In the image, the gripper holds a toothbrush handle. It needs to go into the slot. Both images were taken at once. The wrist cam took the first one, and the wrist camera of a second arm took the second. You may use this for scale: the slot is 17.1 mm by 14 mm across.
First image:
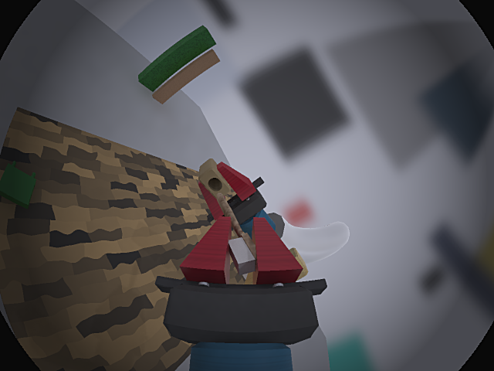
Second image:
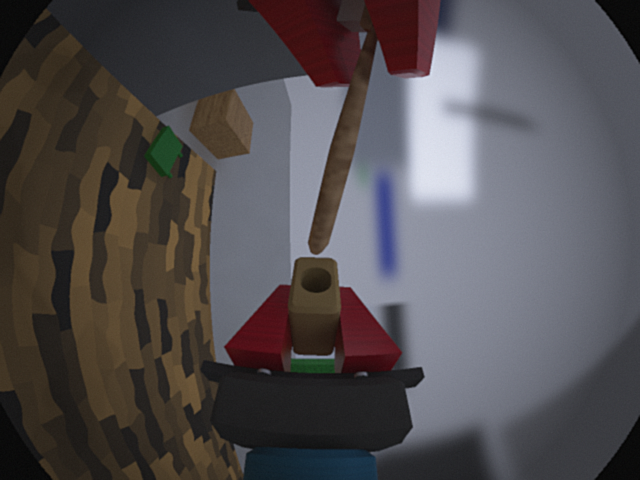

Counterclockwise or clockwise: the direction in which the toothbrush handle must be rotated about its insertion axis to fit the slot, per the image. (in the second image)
counterclockwise
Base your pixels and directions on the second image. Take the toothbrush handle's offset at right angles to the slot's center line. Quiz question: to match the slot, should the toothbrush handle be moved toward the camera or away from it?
Away from it
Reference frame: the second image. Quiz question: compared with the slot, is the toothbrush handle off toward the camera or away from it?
Toward it
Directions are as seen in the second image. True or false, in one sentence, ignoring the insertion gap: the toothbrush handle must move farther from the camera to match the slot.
True, it must move farther from the camera.
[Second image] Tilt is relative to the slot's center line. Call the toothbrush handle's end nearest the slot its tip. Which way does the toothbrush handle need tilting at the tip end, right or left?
Right
